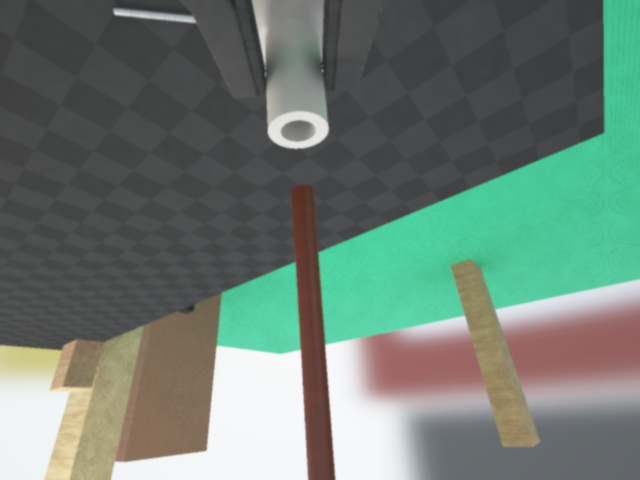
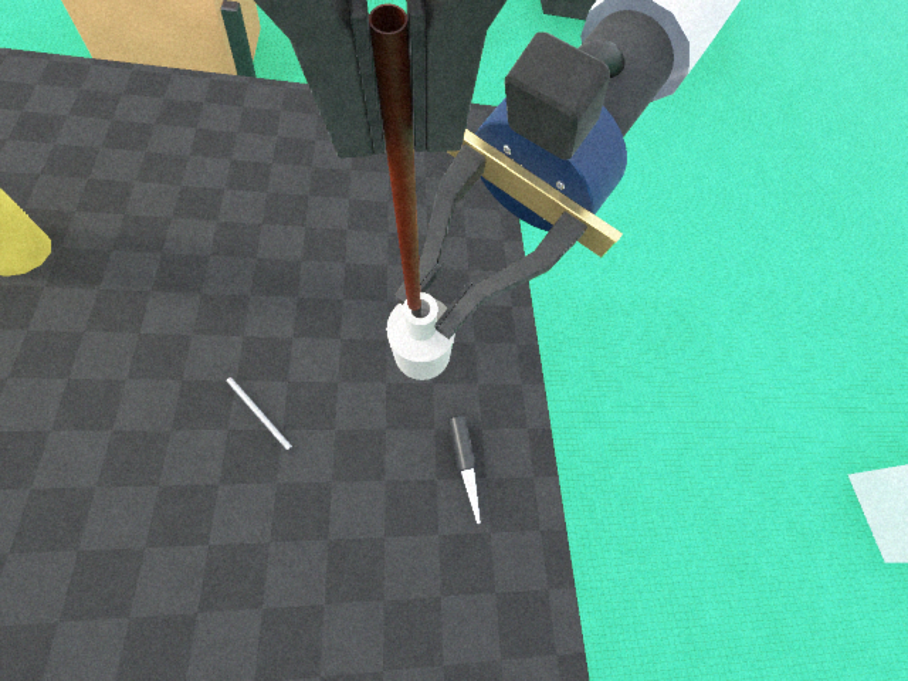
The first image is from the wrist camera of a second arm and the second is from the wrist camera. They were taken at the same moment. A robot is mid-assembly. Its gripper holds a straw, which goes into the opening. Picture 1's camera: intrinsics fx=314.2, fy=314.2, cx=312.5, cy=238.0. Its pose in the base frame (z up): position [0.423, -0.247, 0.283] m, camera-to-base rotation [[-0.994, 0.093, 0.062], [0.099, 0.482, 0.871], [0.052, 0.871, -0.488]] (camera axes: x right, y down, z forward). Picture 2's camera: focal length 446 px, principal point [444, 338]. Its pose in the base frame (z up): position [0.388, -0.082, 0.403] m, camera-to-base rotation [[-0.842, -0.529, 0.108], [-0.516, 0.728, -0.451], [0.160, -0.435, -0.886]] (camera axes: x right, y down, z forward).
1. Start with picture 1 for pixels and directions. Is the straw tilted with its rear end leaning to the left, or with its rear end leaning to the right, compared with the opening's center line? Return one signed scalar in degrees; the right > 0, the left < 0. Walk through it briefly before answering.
Tip at [302, 189]
50 mm back along its center line: [315, 384]
If it were straight, that would be at [316, 384]
The difference has a component of 0.8 px to the left
At about 4.25 px/mm, that's 0.8 / 4.25 = 0.2 mm
Its rear end leans asin(0.2 / 50) = 0° that way
Final answer: 0
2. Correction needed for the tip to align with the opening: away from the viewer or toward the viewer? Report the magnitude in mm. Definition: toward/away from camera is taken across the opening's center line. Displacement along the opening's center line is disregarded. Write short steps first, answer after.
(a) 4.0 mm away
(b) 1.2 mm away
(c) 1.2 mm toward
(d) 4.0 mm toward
Picture 1: tip at [302, 189], opening at [298, 131]
Picture 2: tip at [414, 304], opening at [420, 308]
Let g be the gap along the axis, d the offset away from picture 1's camera, and s the offset to the right in picture 1
s ≈ 0.0 mm
In picture 1 it looks 15.4 mm out along the axis: 0.82 g + 0.57 d = 15.4
In picture 2 it looks 2.2 mm out along the axis: 0.32 g - 0.72 d - 0.62 s = 2.2
Solving: g = 16.0 mm, d = 4.0 mm
Final answer: d
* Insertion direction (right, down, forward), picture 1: [-0.07, -0.96, 0.27]
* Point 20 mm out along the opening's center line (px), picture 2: [419, 294]
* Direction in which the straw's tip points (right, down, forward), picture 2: [-0.03, 0.26, 0.97]
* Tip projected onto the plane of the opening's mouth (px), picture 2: [415, 314]
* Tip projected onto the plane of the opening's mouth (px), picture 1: [299, 139]
